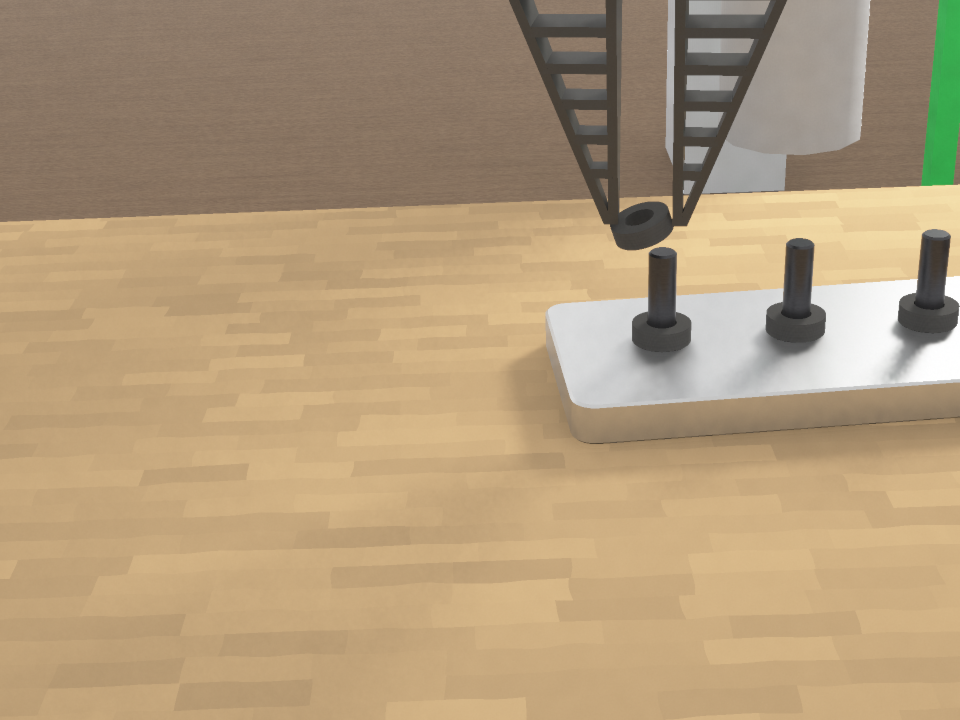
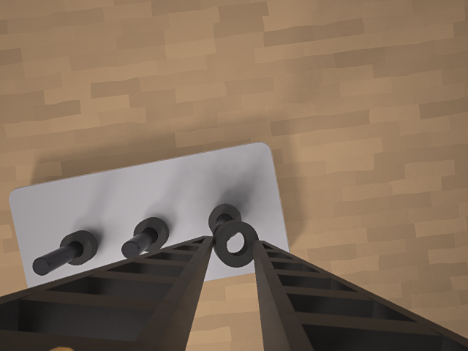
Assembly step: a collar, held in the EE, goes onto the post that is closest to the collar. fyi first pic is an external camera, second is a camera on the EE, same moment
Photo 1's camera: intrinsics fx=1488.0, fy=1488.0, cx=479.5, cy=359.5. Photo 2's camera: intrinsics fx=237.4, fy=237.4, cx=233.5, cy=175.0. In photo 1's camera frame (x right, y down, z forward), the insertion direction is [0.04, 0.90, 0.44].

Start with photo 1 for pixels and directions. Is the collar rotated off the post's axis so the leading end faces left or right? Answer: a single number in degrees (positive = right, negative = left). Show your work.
Leading end at (644, 234)
10 mm back along its center line: (636, 210)
If it were straight, that would be at (645, 207)
The difference has a component of 8.5 px left
At about 2.86 px/mm, that's 8.5 / 2.86 = 3.0 mm
Its tail end leans asin(3.0 / 10) = 17° that way, so its leading end points right
Final answer: 17
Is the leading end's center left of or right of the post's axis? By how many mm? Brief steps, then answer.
Leading end at (644, 234), post at (662, 251)
Gap along the axis ≈ 5.6 mm
Pushed straight on, it lands at (644, 249)
Its miss has a component of 18.1 px left
Scale that way ≈ 2.83 px/mm
Offset = 18.1 / 2.83 = 6.4 mm
Final answer: left, 6.4 mm
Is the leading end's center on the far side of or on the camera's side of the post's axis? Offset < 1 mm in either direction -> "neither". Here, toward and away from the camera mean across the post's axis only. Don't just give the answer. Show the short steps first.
Photo 1: leading end at (644, 234), post at (662, 251)
Photo 2: leading end at (233, 241), post at (221, 233)
Let g be the gap along the axis, d the offset away from photo 1's camera, and s the offset to the right in photo 1
s ≈ -6.4 mm
In photo 1 it looks 6.0 mm out along the axis: 0.93 g + 0.37 d = 6.0
In photo 2 it looks 2.1 mm out along the axis: 0.28 g + 0.93 d + 0.23 s = 2.1
Solving: g = 5.6 mm, d = 2.2 mm
Final answer: far side
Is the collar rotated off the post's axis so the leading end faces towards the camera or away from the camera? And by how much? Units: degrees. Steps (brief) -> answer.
Leading end at (644, 234)
10 mm back along its center line: (636, 210)
If it were straight, that would be at (645, 207)
The difference has a component of 1.2 px towards the camera
At about 0.99 px/mm, that's 1.2 / 0.99 = 1.2 mm
Its tail end leans asin(1.2 / 10) = 7° that way, so its leading end points away from the camera
Final answer: away, 7 degrees
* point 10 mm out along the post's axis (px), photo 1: (663, 225)
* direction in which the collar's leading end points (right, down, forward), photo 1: [0.35, 0.80, 0.49]
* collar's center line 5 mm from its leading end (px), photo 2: (236, 243)
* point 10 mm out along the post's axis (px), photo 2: (220, 239)
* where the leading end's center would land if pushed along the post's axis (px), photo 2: (234, 238)
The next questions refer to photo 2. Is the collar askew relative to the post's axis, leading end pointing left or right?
left
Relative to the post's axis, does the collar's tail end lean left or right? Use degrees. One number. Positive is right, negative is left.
16
